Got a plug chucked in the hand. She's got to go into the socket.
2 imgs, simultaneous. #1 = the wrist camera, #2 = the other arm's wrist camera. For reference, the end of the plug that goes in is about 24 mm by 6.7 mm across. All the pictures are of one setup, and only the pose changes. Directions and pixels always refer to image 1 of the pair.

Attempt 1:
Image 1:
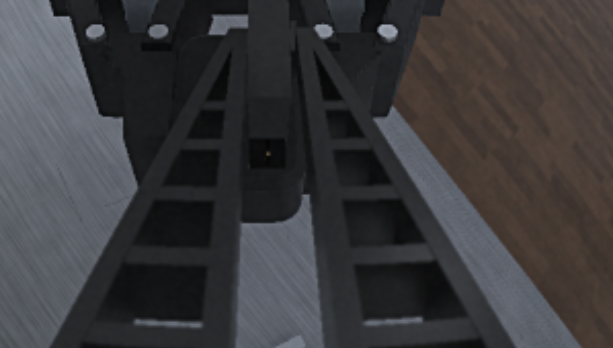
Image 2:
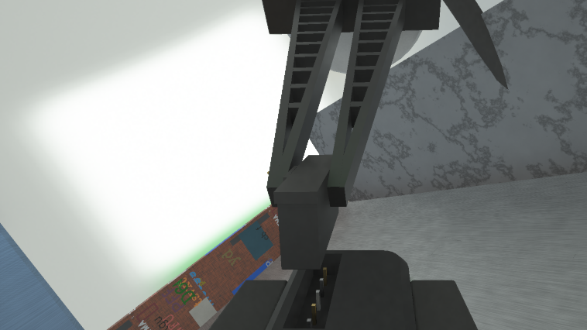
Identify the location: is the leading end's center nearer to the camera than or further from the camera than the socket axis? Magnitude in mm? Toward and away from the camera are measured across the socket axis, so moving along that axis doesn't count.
0 mm

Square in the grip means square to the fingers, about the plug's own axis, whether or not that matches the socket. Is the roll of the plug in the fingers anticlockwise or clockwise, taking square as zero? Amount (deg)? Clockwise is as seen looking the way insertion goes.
0°

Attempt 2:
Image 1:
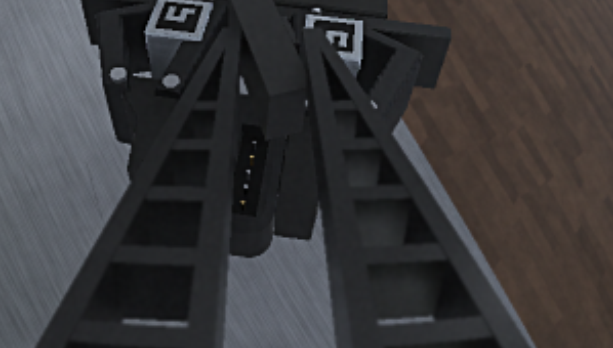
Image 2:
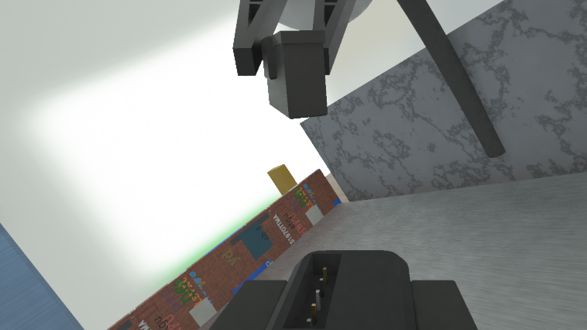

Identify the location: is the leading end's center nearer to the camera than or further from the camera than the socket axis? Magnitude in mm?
2 mm nearer

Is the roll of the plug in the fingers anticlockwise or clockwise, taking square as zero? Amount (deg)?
18° anticlockwise

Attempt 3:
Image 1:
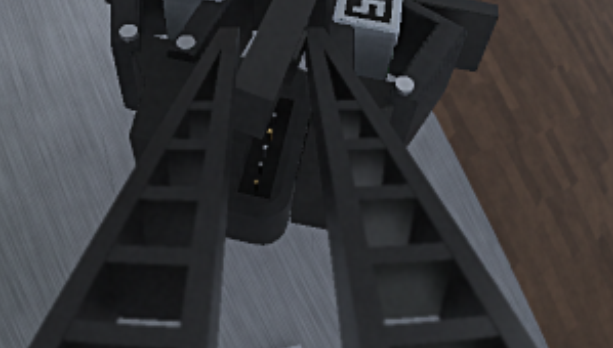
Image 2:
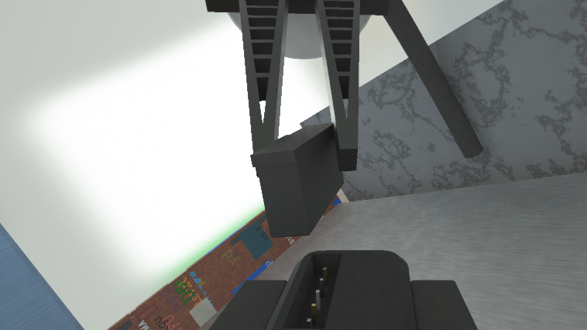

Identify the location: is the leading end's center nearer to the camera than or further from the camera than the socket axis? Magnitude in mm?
3 mm further

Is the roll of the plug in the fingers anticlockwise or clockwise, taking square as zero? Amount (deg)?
20° clockwise

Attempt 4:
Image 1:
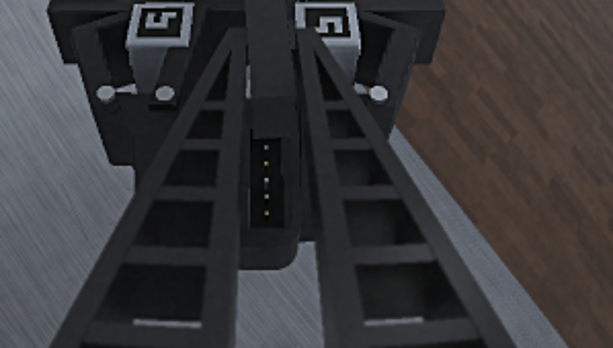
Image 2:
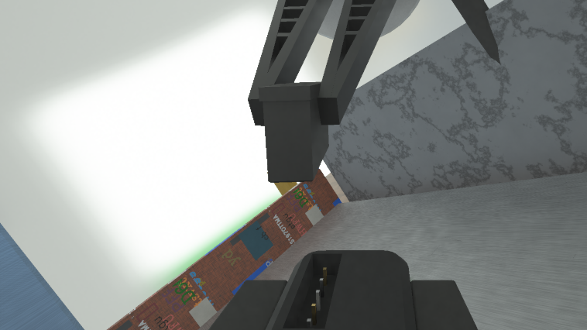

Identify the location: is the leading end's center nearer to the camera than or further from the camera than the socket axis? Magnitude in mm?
5 mm further

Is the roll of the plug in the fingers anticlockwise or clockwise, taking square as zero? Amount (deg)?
4° anticlockwise
